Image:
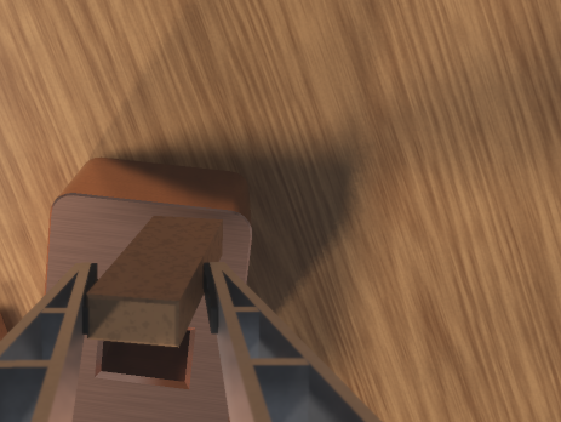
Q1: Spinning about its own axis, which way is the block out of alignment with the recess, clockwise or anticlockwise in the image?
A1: It's out anticlockwise.

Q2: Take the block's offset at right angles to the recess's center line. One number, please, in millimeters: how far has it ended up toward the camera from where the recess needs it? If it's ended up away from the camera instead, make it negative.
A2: +39 mm

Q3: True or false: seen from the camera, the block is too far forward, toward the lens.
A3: True

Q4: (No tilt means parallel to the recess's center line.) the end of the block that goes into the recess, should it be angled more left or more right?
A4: left

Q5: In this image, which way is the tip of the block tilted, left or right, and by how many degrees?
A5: Right, 7 degrees

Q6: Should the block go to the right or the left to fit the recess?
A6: It should go to the left.
